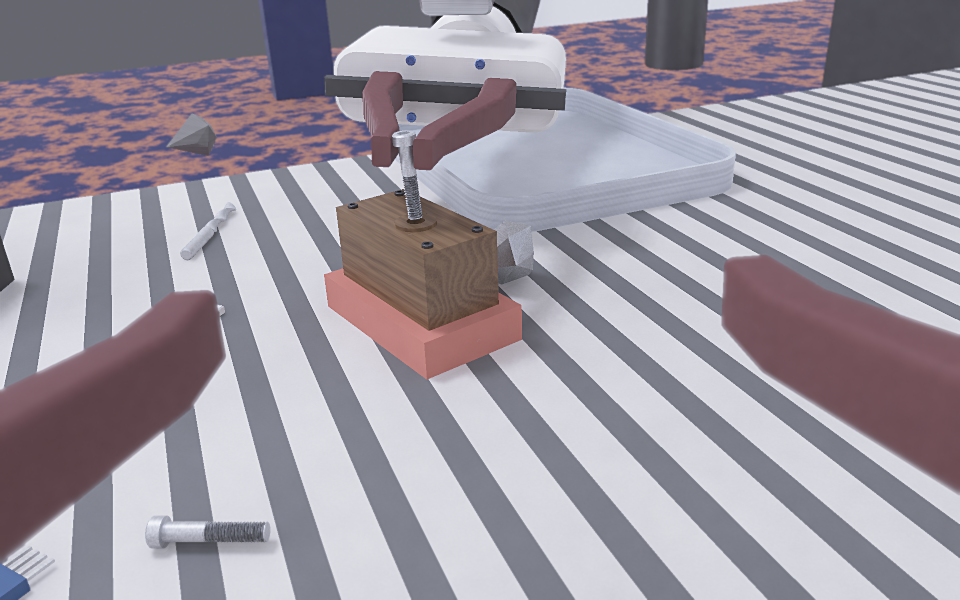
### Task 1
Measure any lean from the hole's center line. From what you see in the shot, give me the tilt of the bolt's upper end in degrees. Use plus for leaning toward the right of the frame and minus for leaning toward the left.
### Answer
-4°
